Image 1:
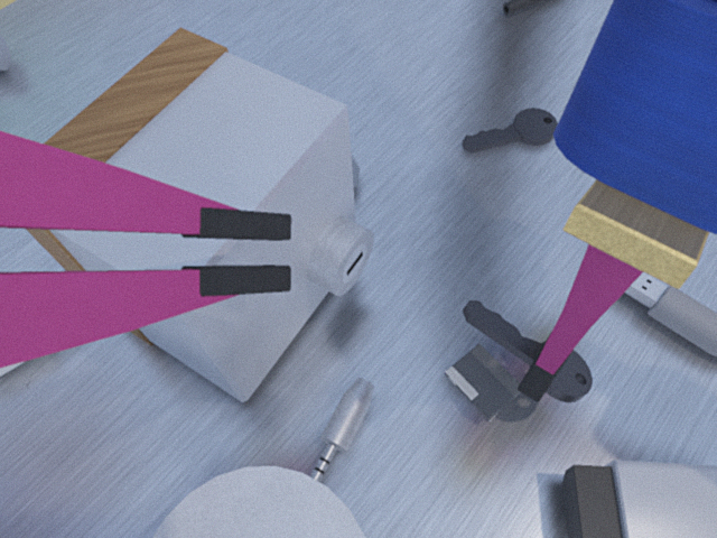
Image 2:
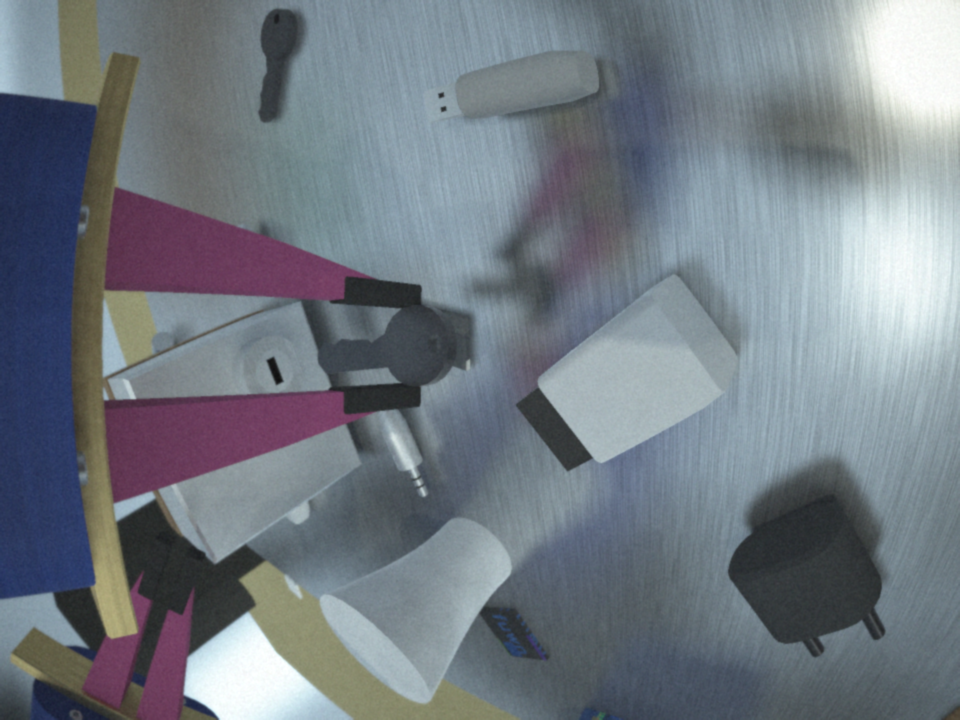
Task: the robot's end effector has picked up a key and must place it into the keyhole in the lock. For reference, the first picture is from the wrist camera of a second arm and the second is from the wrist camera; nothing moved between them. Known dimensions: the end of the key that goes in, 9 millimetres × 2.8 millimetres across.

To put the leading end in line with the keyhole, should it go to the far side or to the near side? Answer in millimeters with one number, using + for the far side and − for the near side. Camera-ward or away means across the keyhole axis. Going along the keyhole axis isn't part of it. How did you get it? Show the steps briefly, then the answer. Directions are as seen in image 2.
Image 2: leading end at (321, 358), keyhole at (275, 370)
Image 1: leading end at (465, 305), keyhole at (354, 263)
Let g be the gap along the axis, d the offset away from image 2's camera, and s the offset downward in image 2
s ≈ -2.9 mm
In image 2 it looks 13.5 mm out along the axis: 0.44 g + 0.9 d + 0.02 s = 13.5
In image 1 it looks 36.9 mm out along the axis: 0.95 g + 0.22 d - 0.22 s = 36.9
Solving: g = 39.1 mm, d = -4.1 mm
Final answer: 4.1

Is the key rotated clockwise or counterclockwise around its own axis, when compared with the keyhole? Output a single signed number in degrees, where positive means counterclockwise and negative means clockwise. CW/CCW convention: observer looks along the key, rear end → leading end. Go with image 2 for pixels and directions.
-22

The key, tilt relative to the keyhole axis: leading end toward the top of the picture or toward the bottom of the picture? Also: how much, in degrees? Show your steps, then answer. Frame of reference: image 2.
Leading end at (321, 358)
30 mm back along its center line: (403, 347)
If it were straight, that would be at (386, 352)
The difference has a component of 4.2 px toward the top of the picture
At about 4.12 px/mm, that's 4.2 / 4.12 = 1.0 mm
Its rear end leans asin(1.0 / 30) = 2° that way, so its leading end points toward the bottom of the picture
Final answer: Down, 2 degrees

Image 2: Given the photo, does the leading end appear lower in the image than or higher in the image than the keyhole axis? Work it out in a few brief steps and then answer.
Leading end at (321, 358), keyhole at (275, 370)
Gap along the axis ≈ 39.1 mm
Pushed straight in, it lands at (264, 363)
Its miss has a component of 8.2 px toward the top of the picture
Scale that way ≈ 2.87 px/mm
Offset = 8.2 / 2.87 = 2.9 mm
Final answer: Higher

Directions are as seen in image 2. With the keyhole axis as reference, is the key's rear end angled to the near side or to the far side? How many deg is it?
Far side, 11 degrees

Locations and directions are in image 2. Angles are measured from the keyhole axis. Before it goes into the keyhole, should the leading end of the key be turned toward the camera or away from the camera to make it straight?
away
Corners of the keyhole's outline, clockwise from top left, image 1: (362, 250), (362, 255), (347, 276), (346, 271)
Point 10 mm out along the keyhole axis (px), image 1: (380, 277)
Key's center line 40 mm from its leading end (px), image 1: (575, 380)
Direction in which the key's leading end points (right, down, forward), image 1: [-0.81, -0.57, 0.13]
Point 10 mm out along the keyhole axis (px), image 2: (287, 370)
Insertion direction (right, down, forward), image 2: [-0.76, 0.04, 0.65]
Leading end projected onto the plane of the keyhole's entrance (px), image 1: (360, 250)

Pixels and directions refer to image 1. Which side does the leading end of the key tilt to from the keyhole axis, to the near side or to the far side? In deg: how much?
Near side, 9 degrees
